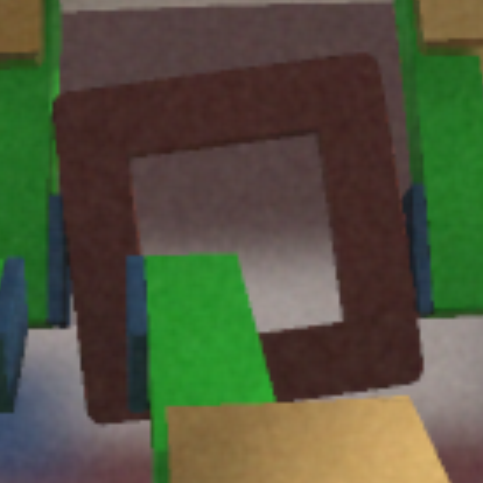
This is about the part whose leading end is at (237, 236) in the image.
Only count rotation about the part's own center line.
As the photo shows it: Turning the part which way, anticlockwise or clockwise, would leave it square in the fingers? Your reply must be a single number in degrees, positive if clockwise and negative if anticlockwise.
6

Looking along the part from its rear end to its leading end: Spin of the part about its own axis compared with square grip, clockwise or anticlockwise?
Clockwise

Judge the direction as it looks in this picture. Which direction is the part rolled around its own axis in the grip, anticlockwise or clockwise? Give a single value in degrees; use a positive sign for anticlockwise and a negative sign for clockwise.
6
